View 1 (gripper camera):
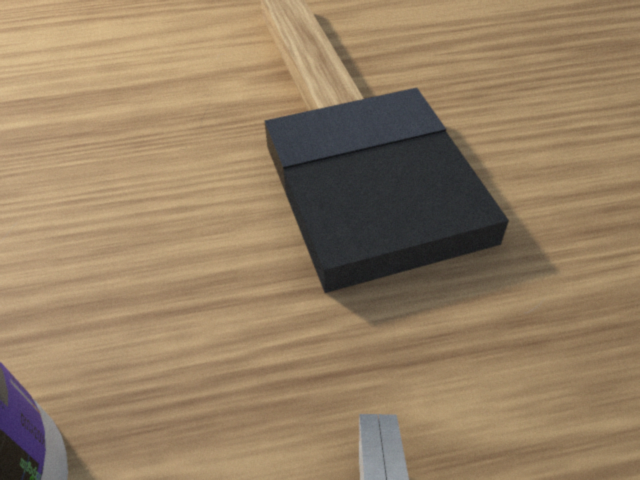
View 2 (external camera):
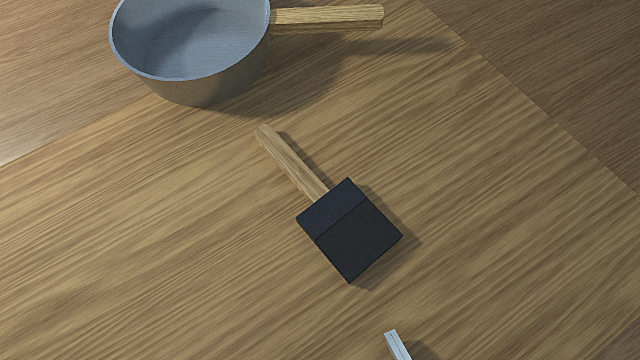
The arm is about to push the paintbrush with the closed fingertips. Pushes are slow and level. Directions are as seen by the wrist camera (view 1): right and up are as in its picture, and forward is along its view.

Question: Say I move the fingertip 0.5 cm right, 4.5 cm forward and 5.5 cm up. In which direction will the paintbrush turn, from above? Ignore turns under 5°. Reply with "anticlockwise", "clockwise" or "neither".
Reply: neither

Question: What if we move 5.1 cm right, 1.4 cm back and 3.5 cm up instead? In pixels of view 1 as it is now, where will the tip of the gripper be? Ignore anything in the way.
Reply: (617, 302)
